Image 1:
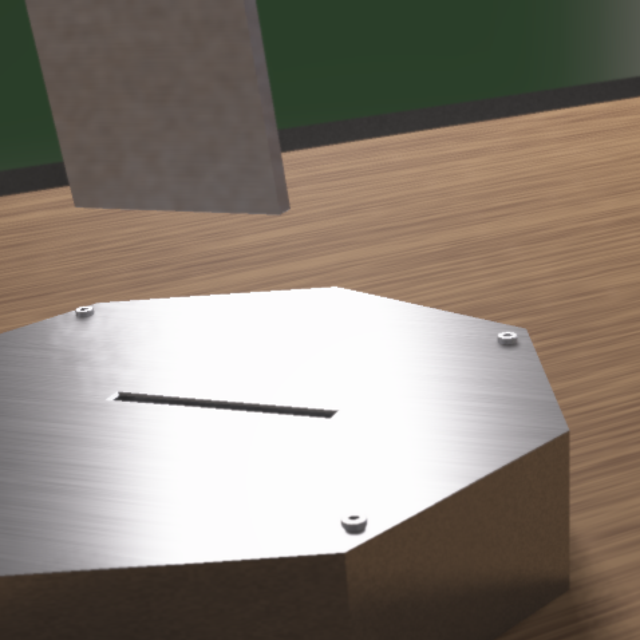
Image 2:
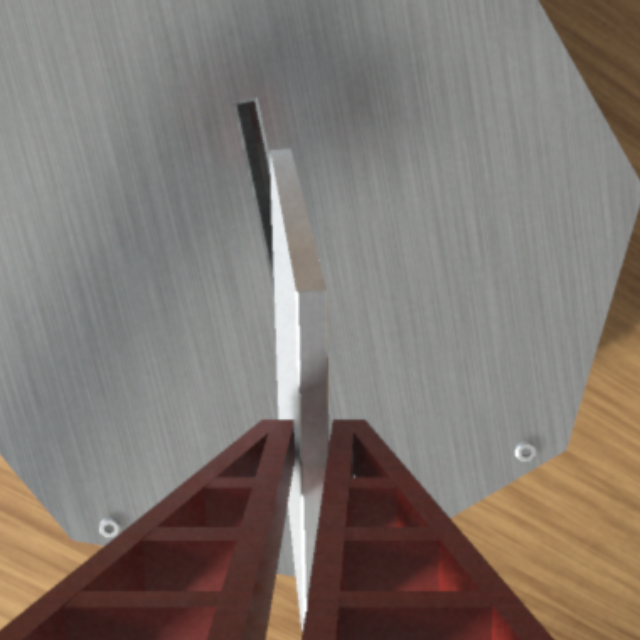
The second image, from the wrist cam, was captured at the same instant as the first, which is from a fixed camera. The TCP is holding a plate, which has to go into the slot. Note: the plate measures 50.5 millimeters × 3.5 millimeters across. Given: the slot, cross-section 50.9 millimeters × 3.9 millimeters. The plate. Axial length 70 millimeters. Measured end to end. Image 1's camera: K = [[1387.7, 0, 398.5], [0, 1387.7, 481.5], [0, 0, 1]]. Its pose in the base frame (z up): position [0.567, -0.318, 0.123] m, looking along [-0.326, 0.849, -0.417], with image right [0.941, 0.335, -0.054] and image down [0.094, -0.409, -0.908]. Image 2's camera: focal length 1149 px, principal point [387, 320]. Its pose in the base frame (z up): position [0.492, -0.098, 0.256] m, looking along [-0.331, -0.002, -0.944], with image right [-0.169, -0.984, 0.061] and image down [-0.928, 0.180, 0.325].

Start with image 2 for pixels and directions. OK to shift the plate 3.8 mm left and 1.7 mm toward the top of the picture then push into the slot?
Not yet. Swing the plate's tail end 4 deg left and 2 deg toward the top of the picture, pivoting on its leading end. Roll it 10 deg counterclockwise, as seen from its tail end. Then make that move, and slide it straight in.
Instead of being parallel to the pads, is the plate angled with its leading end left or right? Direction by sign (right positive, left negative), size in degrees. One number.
-8
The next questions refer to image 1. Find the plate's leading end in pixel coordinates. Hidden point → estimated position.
[178, 208]
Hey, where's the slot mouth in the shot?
[220, 404]
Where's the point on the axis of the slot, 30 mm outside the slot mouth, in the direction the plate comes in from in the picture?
[204, 265]
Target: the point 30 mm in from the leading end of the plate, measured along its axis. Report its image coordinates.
[146, 51]
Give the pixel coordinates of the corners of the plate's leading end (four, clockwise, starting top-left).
[74, 207], [86, 202], [290, 209], [280, 215]
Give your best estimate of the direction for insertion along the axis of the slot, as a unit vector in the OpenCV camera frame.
[0.05, 0.91, 0.42]
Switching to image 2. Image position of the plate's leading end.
[284, 289]
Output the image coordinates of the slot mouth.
[270, 222]
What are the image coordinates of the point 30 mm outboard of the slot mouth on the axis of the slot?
[265, 261]
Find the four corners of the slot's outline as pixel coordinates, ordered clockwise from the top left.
[236, 104], [254, 101], [303, 332], [285, 335]
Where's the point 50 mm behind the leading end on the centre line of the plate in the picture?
[303, 414]
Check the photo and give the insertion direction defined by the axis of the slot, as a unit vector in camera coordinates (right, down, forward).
[-0.06, -0.33, 0.94]
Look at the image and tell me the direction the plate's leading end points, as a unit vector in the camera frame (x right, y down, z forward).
[-0.14, -0.36, 0.92]
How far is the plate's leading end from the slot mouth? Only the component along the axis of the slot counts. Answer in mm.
42.3 mm
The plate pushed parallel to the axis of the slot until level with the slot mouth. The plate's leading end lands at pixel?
[289, 229]
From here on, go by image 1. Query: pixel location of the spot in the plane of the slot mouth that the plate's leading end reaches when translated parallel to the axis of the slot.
[202, 410]
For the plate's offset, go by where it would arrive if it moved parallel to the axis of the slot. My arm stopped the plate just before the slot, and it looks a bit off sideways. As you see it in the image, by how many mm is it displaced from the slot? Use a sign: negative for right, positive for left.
+3.7 mm
